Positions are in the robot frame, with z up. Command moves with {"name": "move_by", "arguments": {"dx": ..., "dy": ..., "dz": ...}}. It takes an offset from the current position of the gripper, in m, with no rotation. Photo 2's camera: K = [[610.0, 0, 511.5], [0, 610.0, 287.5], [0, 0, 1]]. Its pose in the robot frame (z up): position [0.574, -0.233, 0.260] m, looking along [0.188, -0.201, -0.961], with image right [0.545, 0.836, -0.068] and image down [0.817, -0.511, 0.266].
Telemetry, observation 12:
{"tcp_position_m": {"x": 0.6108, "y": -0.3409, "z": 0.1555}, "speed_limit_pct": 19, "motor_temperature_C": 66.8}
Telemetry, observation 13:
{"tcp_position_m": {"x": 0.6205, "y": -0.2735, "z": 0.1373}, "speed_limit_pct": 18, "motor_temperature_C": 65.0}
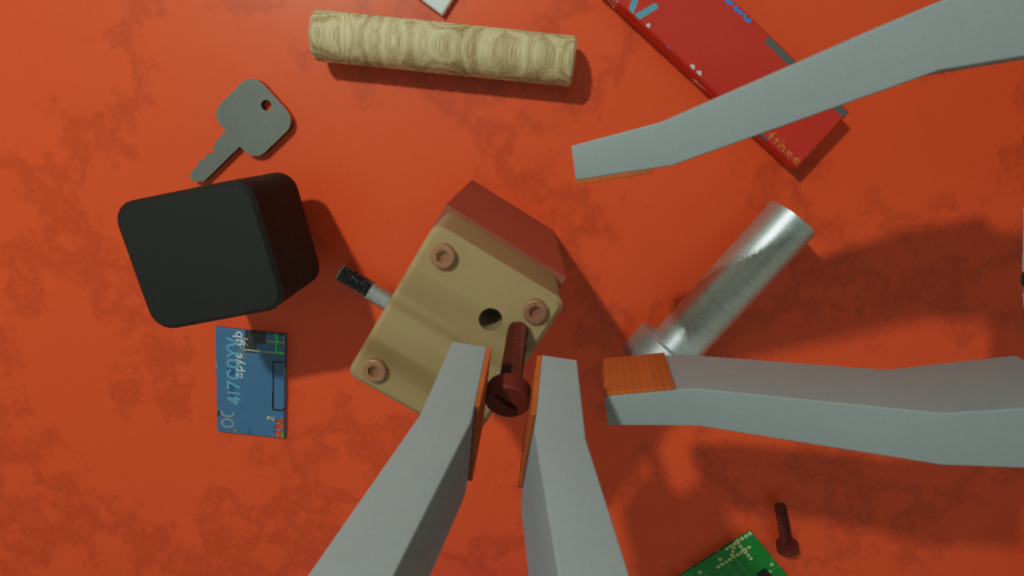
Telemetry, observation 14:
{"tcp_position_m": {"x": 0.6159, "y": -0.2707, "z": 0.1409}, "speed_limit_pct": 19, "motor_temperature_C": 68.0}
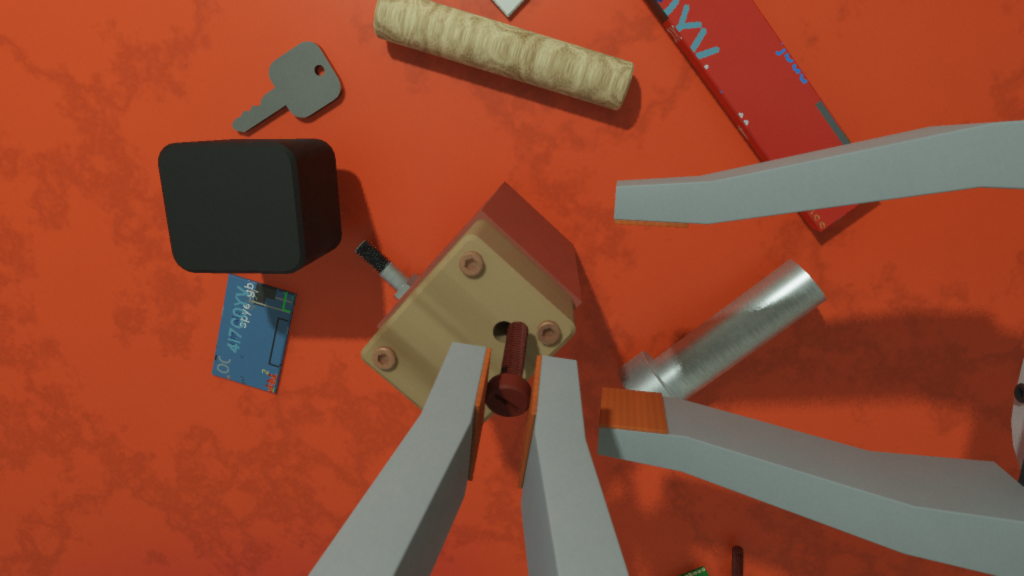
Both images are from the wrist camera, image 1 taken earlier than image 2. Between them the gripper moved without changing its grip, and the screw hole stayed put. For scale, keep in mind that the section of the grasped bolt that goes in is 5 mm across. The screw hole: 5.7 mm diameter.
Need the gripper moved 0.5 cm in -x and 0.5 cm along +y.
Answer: {"name": "move_by", "arguments": {"dx": -0.0050, "dy": 0.0050, "dz": 0.0000}}

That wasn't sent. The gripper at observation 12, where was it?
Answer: {"x": 0.6108, "y": -0.3409, "z": 0.1555}

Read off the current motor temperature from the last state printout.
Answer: 68.0 C

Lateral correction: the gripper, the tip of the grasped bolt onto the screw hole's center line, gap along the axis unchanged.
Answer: {"name": "move_by", "arguments": {"dx": 0.0001, "dy": -0.0045, "dz": 0.0000}}
